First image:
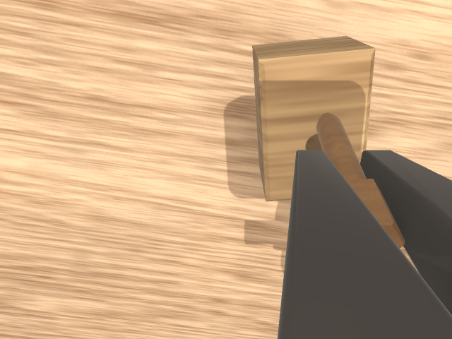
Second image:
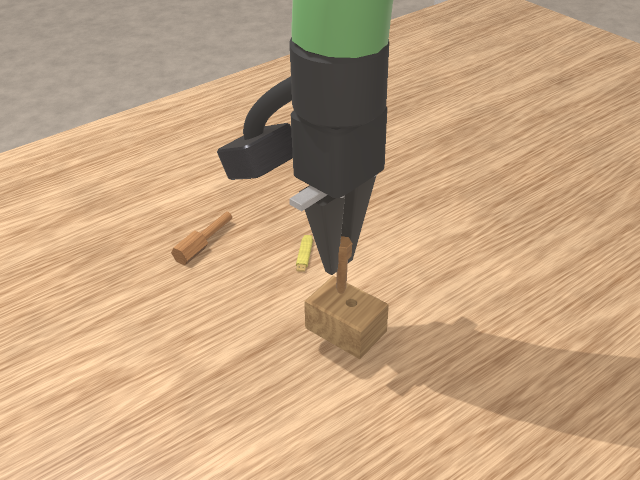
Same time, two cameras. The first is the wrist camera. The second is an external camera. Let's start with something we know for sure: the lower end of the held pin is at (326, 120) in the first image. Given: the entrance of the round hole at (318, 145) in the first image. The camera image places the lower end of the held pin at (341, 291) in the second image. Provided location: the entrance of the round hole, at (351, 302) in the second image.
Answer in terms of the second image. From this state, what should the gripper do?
Swing the held pin's tail end 7° away from the camera, pivoting on its tip. Move the held pin 8 mm right and 8 mm towards the camera. Then slide it straight in.
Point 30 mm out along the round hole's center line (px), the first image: (342, 187)
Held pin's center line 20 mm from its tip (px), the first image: (337, 150)
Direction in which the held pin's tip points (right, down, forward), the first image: [0.07, -0.55, 0.83]
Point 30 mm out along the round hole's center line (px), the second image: (352, 274)
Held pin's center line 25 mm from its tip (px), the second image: (342, 270)
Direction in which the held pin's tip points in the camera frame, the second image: [-0.01, 0.68, 0.73]
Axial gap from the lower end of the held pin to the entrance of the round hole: 5 mm
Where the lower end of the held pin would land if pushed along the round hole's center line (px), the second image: (340, 295)
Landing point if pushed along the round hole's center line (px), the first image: (322, 115)
